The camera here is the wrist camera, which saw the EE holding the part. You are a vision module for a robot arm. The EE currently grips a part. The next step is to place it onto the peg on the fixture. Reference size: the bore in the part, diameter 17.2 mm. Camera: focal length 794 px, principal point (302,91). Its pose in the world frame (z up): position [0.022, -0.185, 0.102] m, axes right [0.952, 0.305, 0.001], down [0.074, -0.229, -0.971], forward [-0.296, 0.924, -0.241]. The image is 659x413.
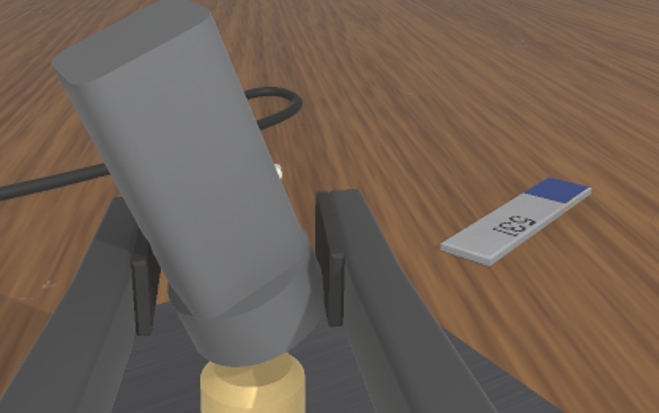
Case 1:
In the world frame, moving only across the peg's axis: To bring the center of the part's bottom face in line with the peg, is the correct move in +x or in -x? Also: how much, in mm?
0 mm
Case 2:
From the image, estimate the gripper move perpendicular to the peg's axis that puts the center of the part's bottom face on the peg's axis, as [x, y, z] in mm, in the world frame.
[-0.3, -2.7, 0.0]
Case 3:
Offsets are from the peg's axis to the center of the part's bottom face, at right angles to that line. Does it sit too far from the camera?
Yes.
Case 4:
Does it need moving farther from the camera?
No.
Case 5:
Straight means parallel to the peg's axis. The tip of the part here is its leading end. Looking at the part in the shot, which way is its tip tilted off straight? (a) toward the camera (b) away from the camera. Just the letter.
b
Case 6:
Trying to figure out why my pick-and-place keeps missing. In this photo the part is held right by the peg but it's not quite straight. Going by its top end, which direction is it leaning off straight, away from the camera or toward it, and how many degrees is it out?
Toward the camera, 14°
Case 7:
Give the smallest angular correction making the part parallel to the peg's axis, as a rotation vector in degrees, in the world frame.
[-19, 13, 0]
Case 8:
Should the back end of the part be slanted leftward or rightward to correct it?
It should be slanted rightward.
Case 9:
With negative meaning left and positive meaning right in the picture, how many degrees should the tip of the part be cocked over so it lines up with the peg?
-19°
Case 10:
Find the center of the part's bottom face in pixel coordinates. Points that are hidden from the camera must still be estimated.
(259,309)
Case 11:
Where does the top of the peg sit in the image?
(252,363)
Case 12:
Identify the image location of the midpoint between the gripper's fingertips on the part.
(238,226)
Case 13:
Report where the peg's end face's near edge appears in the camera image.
(252,387)
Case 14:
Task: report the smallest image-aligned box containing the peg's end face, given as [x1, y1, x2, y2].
[213, 342, 291, 387]
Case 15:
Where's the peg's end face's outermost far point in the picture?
(252,342)
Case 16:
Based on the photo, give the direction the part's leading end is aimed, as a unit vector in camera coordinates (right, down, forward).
[0.31, 0.83, 0.46]
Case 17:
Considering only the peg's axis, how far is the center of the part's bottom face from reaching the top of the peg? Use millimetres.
8 mm
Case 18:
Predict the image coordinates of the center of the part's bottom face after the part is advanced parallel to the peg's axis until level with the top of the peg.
(260,354)
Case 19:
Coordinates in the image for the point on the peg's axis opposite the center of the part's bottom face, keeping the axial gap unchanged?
(251,318)
